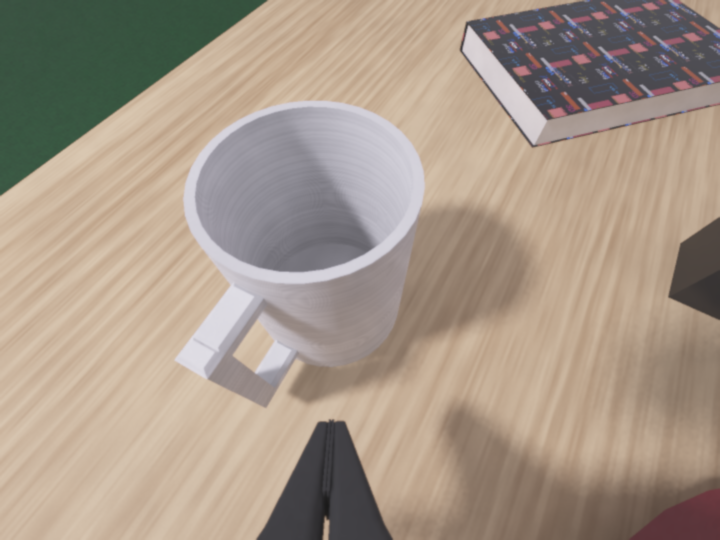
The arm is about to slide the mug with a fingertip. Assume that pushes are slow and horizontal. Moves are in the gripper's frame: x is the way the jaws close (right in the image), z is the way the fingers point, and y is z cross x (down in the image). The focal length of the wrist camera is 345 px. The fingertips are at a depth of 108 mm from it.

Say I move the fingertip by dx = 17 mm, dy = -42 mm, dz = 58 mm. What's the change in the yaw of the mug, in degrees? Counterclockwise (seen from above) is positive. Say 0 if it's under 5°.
34
